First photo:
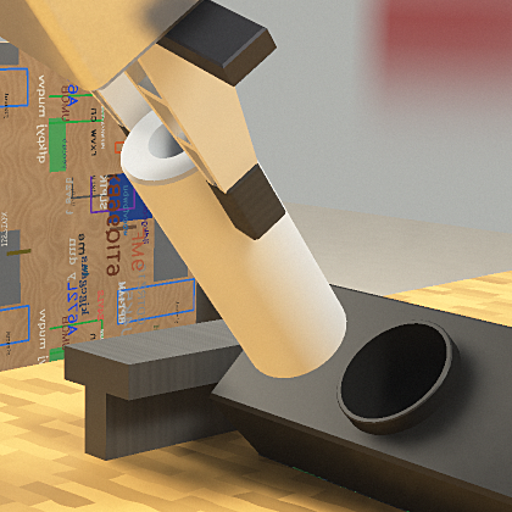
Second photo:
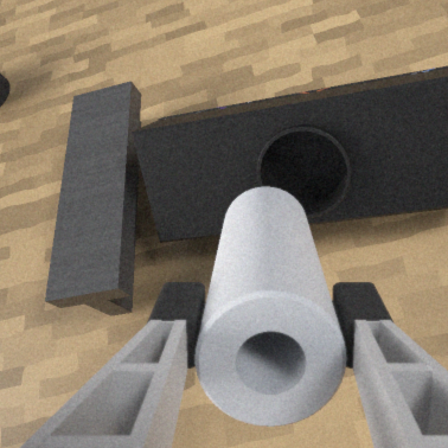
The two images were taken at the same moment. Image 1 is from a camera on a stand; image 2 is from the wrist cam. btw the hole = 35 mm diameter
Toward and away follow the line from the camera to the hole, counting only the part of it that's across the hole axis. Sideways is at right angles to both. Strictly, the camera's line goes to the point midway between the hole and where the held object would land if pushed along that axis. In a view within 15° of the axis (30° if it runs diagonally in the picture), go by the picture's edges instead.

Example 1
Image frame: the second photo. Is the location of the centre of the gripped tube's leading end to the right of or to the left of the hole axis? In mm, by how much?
left, 5.2 mm
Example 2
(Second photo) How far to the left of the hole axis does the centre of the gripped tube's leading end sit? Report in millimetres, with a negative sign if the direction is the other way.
5.2
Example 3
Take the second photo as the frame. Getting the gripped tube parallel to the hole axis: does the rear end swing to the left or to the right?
left
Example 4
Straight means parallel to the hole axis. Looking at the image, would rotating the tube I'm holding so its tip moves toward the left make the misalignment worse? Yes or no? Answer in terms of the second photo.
Yes
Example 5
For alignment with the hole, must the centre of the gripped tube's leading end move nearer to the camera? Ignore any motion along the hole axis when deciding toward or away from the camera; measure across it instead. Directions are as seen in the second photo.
yes
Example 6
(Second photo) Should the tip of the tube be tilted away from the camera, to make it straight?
No
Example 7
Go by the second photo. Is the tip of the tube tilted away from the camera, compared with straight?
Yes
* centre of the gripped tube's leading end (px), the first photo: (296, 334)
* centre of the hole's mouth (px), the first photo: (393, 370)
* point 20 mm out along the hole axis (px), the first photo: (359, 327)
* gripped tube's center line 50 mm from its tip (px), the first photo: (227, 222)
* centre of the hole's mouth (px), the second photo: (303, 173)
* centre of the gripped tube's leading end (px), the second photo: (265, 227)
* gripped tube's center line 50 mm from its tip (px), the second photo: (268, 288)
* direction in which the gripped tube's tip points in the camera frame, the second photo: [0.00, -0.21, 0.98]
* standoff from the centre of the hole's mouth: 26.3 mm
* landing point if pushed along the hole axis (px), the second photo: (276, 203)
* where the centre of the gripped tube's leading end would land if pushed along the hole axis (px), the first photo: (342, 389)
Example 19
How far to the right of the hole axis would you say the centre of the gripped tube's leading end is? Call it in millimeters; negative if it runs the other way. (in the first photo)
-15.2
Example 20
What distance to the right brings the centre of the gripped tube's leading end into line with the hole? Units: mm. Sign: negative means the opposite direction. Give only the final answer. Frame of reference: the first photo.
15.2
